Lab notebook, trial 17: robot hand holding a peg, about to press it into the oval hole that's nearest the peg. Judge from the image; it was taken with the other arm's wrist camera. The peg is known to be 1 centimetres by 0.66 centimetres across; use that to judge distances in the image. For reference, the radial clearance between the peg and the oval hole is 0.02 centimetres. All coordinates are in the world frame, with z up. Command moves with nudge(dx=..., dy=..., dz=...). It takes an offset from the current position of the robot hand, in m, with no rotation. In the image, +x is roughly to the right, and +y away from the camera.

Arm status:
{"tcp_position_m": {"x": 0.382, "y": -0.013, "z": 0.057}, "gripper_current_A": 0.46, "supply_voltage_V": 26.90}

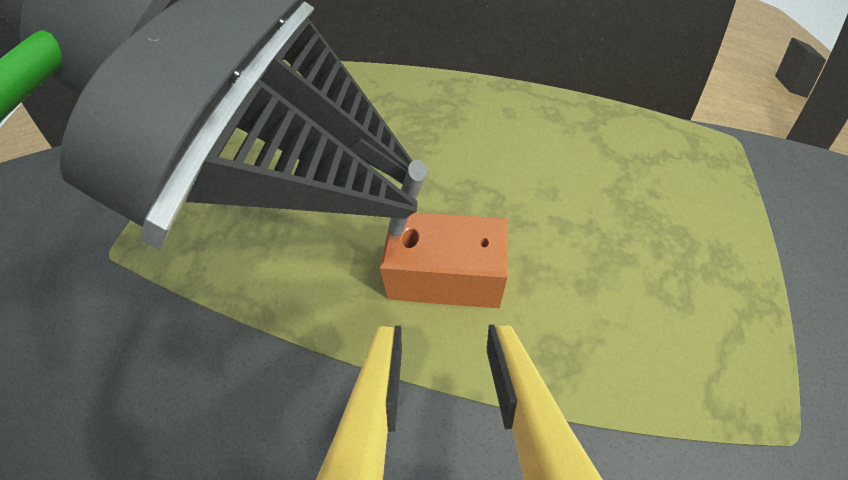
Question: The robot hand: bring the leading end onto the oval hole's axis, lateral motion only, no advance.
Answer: nudge(dx=0.005, dy=-0.002, dz=0.000)
